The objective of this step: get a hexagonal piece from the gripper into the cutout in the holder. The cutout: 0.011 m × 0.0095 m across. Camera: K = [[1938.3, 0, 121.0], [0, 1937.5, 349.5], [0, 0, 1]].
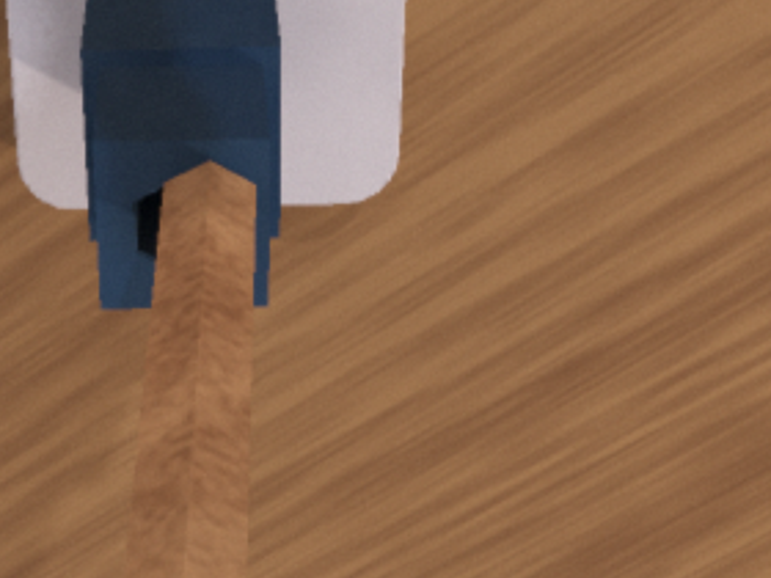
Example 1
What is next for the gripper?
Swing the hexagonal piece's rear end 3° right and 4° towards the camera, pivoting on its tip. Shift the hexagonal piece 2.8 mm left and 2.5 mm away from the camera. Then slide it straight in.
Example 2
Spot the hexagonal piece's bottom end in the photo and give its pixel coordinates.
(209, 206)
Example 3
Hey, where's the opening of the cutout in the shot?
(182, 226)
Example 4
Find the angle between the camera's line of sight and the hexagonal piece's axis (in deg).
31°
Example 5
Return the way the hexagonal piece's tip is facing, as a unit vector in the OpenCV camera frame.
[0.07, -0.57, 0.82]
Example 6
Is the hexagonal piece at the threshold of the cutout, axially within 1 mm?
yes
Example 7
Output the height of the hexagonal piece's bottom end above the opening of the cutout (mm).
0.5 mm
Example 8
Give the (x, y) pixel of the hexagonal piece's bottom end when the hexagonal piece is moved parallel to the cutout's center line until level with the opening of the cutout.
(209, 204)
